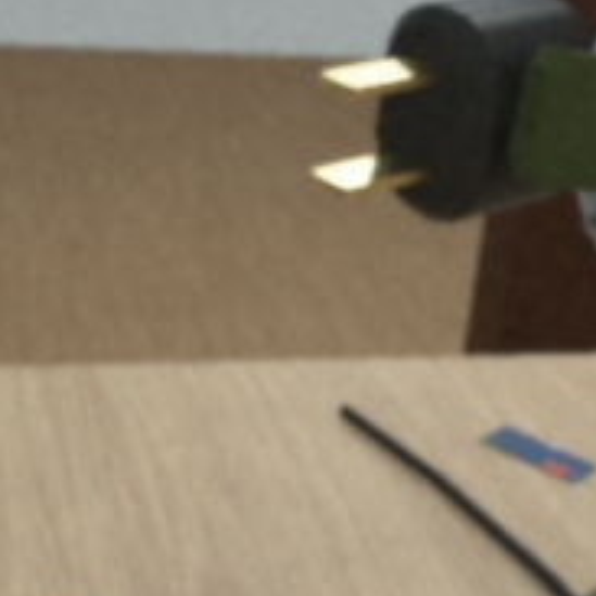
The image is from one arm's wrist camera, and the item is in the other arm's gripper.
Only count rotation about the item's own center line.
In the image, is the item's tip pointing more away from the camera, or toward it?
toward
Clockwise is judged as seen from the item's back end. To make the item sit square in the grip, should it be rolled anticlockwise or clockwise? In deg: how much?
clockwise, 5.9°
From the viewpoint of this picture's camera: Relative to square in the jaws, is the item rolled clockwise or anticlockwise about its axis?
clockwise
